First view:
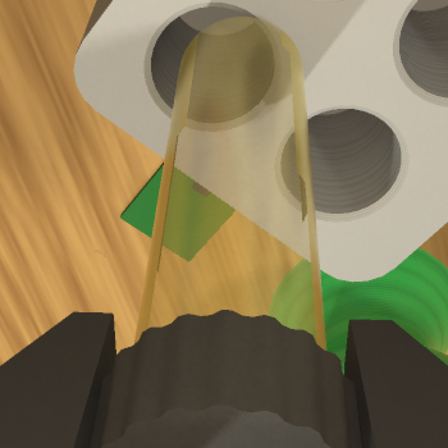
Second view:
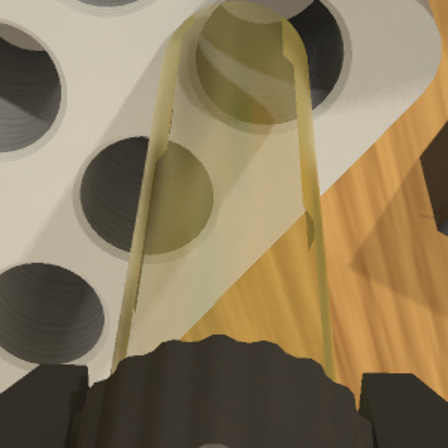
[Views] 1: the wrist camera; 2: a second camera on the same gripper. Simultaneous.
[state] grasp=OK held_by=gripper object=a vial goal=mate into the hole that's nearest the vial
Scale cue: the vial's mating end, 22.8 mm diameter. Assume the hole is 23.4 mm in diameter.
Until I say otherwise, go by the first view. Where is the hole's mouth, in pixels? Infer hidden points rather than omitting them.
(211, 69)
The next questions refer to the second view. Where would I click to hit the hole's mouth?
(269, 60)
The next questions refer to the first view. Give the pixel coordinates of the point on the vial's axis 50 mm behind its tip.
(235, 213)
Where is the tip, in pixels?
(240, 74)
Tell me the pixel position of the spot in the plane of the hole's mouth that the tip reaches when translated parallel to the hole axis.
(241, 68)
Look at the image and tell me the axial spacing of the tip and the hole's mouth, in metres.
0.0031 m
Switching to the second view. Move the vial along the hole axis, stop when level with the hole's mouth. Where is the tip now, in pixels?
(234, 62)
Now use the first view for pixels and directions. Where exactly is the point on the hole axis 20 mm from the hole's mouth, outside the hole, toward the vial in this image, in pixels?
(207, 115)
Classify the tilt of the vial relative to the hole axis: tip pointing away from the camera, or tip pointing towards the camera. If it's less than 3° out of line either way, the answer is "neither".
neither
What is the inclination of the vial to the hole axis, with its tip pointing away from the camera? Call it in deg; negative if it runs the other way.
0
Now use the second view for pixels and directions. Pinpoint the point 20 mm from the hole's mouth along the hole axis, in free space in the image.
(270, 113)
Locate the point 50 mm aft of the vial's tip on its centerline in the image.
(228, 228)
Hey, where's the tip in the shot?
(234, 69)
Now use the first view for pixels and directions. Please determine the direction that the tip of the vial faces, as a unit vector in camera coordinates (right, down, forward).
[0.12, -0.58, 0.80]
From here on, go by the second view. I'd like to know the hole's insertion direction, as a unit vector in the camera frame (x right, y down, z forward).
[0.12, -0.58, 0.80]
